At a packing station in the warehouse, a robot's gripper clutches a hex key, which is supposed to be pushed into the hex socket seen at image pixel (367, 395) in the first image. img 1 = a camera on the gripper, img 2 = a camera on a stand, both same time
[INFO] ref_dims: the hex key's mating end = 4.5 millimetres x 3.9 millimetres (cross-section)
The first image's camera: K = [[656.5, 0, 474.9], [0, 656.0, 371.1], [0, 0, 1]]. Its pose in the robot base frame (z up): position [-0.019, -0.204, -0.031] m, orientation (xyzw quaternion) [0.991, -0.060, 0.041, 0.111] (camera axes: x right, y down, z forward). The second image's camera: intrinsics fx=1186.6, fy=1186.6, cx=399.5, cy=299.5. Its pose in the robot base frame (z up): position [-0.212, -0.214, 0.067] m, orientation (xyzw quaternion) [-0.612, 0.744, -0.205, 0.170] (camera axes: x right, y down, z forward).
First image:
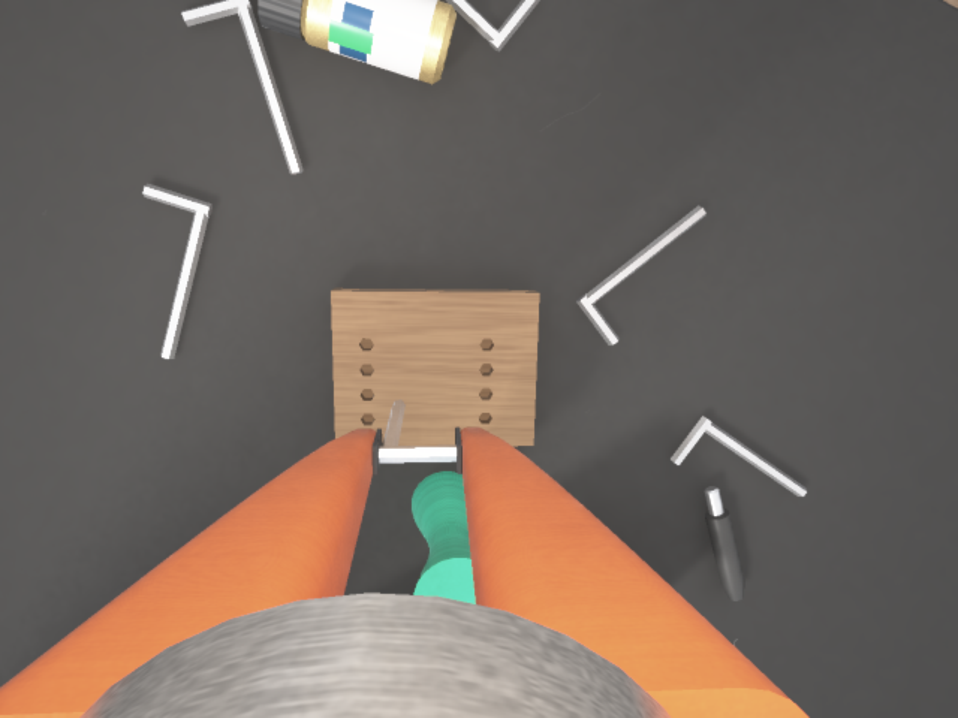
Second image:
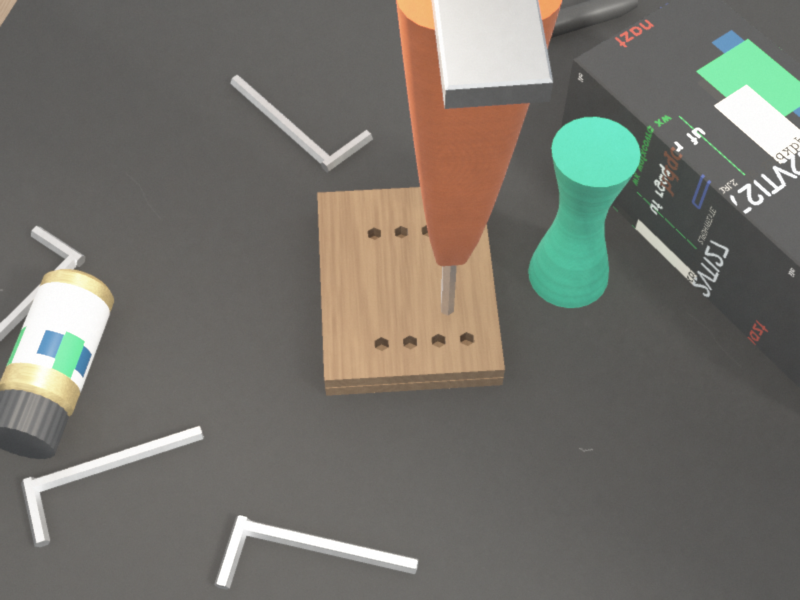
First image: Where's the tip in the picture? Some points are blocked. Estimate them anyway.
[398, 405]
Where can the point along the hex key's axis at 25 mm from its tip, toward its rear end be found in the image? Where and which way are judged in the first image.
[394, 425]
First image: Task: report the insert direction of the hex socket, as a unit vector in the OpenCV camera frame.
[-0.10, -0.22, 0.97]
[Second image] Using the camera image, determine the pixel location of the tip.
[447, 309]
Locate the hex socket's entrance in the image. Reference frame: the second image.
[438, 340]
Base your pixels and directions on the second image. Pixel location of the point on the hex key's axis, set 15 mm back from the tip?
[448, 285]
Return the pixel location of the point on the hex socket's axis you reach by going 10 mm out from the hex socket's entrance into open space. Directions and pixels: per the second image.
[439, 324]
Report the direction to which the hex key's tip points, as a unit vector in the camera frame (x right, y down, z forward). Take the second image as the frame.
[0.01, 0.48, 0.88]
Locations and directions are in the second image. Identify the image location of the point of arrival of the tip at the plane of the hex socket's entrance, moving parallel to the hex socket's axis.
[447, 309]
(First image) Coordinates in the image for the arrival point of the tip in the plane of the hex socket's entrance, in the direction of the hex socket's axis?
[398, 404]
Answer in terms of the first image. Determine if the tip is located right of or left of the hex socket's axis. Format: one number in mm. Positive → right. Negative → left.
11.2
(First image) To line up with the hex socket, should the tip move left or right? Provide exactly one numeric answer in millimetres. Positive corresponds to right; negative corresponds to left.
-11.2
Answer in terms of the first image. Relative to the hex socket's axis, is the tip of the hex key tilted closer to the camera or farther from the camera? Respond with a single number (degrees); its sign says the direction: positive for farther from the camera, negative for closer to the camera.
0
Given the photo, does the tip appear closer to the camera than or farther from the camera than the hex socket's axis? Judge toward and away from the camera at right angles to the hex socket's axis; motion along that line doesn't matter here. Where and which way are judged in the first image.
Farther
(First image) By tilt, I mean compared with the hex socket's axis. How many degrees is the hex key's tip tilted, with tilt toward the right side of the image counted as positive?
2°
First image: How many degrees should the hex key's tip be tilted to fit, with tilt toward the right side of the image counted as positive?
-2°
